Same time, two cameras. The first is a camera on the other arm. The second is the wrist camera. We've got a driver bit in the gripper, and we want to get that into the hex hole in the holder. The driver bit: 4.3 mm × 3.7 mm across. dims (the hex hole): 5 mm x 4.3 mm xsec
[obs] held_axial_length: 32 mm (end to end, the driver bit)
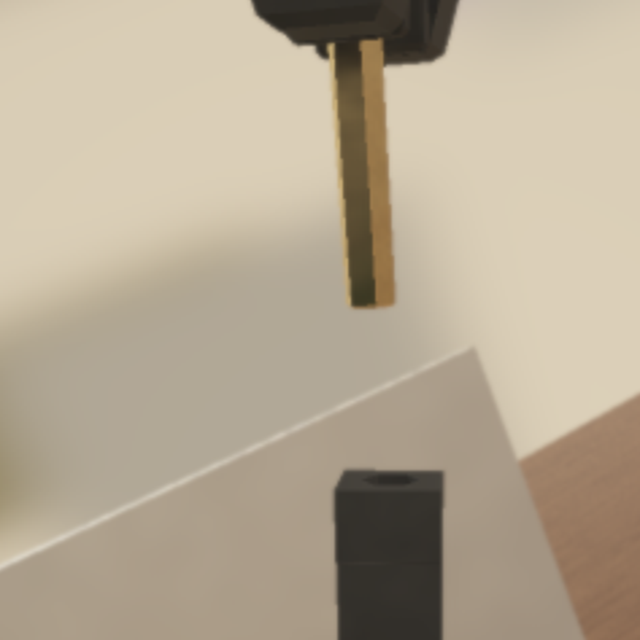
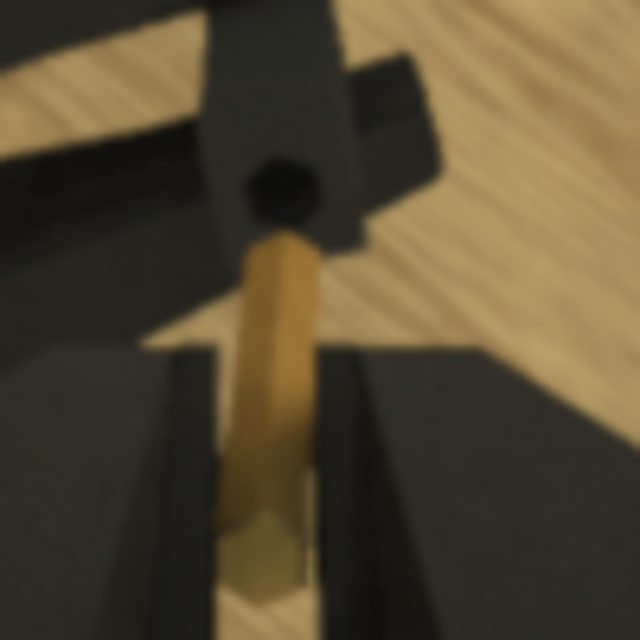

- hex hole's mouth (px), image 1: (390, 479)
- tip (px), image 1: (371, 307)
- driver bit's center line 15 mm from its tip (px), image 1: (358, 104)
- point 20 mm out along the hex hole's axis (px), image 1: (387, 233)
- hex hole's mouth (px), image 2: (283, 194)
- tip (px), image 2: (284, 268)
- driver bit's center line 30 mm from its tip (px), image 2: (261, 542)
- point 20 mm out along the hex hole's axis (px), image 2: (288, 339)
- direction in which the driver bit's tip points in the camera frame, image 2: [0.04, -0.24, 0.97]
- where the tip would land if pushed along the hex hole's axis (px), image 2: (281, 172)
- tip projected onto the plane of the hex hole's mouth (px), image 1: (374, 479)

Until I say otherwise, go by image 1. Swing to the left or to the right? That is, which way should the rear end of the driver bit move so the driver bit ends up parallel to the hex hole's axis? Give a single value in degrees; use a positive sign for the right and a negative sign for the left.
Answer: +2

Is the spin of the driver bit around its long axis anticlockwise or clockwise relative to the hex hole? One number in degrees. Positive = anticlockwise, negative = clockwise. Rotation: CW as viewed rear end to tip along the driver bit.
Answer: -14

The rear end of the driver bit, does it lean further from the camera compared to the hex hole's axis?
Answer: no
